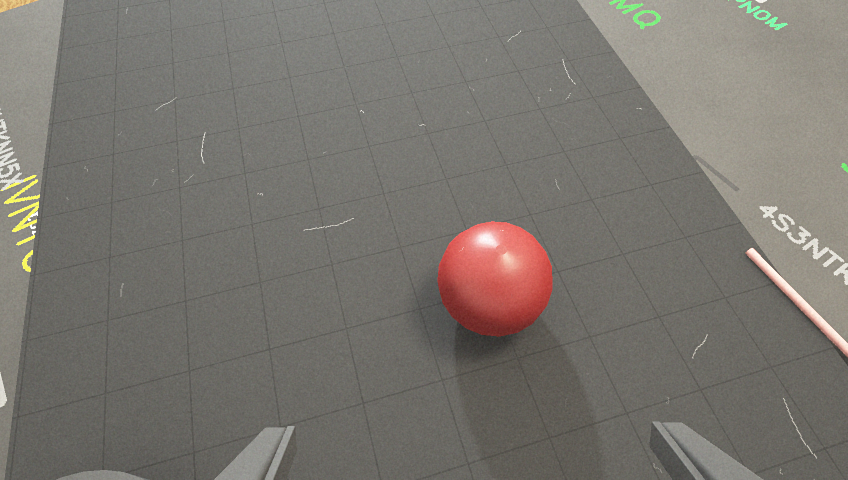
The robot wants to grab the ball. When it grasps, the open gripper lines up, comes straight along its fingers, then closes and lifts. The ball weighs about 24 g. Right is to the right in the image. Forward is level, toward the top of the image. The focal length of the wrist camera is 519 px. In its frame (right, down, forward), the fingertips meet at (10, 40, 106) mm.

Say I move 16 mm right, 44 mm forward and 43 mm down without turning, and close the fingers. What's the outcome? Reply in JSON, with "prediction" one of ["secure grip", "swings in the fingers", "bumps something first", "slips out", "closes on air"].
{"prediction": "closes on air"}
